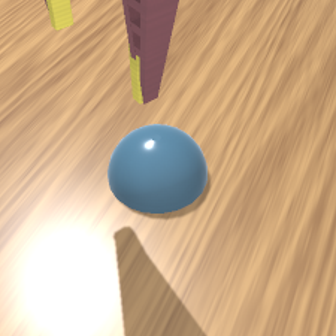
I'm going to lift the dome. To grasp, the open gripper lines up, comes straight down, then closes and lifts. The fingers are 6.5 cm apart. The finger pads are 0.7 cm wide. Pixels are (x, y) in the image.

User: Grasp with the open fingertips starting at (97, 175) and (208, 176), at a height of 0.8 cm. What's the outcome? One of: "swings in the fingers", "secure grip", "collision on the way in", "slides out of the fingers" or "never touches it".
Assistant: secure grip
